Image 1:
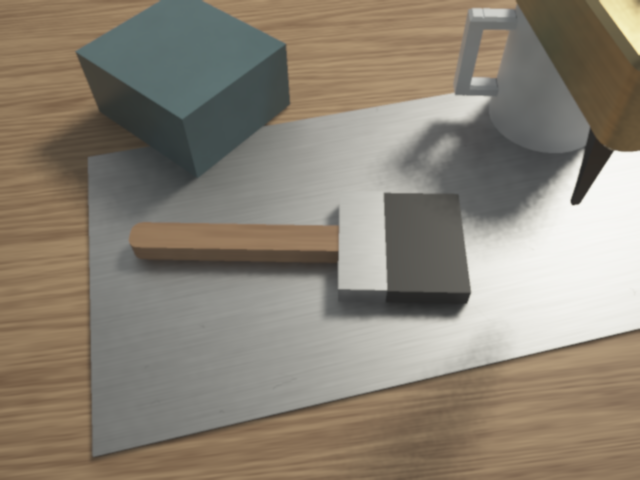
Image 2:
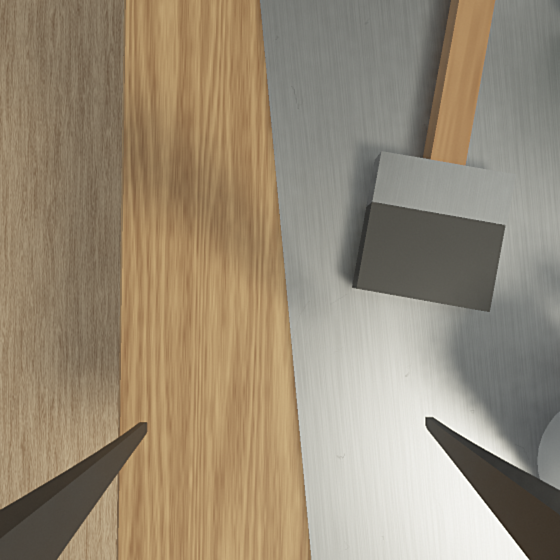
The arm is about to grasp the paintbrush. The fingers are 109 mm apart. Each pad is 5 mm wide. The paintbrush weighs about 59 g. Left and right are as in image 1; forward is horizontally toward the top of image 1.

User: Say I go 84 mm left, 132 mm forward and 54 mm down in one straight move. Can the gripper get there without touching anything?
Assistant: No.
